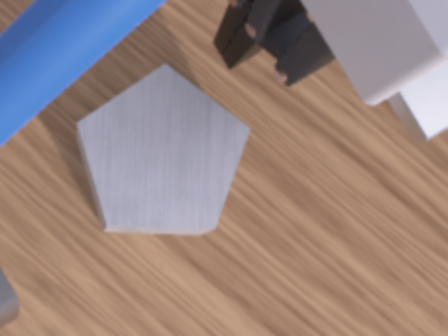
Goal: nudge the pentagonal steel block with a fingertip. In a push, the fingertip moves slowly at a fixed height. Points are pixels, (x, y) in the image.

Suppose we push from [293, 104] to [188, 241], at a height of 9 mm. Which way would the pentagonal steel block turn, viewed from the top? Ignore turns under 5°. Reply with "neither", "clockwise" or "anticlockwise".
clockwise
